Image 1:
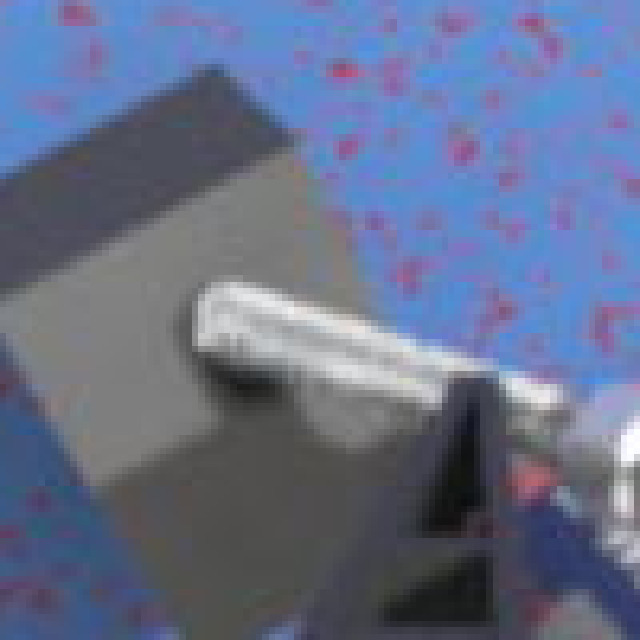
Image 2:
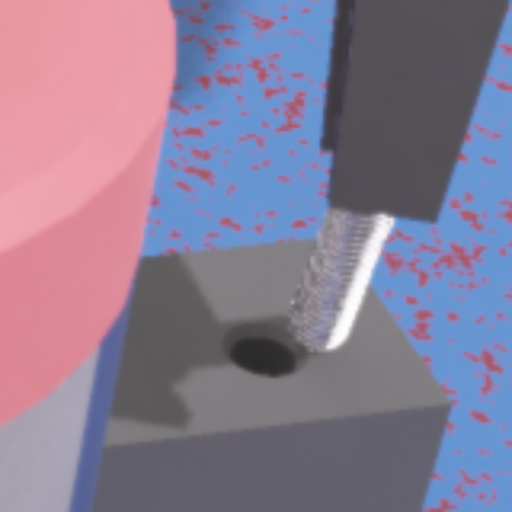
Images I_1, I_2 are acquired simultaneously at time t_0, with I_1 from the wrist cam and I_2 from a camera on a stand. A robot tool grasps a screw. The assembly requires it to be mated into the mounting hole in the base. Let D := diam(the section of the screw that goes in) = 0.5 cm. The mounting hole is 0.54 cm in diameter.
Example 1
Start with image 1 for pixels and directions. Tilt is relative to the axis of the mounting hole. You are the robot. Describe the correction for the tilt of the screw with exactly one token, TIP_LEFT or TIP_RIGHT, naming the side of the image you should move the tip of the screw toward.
TIP_RIGHT
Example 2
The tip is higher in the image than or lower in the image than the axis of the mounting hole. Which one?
Higher
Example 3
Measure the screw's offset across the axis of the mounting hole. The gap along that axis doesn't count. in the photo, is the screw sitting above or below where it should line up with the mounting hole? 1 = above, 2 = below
1
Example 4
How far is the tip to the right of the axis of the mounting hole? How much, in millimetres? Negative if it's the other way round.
-3
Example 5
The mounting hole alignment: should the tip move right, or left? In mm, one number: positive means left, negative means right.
-3
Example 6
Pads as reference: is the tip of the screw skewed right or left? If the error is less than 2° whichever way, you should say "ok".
Left
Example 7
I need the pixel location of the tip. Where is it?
(221, 318)
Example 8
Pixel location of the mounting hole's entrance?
(257, 364)
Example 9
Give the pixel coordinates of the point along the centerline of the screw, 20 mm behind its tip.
(438, 392)
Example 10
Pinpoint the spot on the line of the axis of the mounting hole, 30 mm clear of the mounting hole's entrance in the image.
(382, 536)
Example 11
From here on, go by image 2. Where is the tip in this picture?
(316, 326)
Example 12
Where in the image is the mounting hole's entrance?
(265, 349)
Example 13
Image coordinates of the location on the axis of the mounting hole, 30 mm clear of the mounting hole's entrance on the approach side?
(336, 41)
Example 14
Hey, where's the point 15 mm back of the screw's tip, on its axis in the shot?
(347, 247)
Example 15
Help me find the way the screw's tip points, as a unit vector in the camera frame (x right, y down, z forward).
[0.06, 0.39, 0.92]
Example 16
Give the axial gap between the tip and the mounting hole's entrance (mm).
1 mm
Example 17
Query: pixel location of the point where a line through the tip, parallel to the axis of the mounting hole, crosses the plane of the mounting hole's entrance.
(313, 337)
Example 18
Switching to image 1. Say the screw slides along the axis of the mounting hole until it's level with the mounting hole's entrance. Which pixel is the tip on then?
(217, 313)
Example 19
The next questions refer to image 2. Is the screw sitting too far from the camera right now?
Yes
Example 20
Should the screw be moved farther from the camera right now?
No
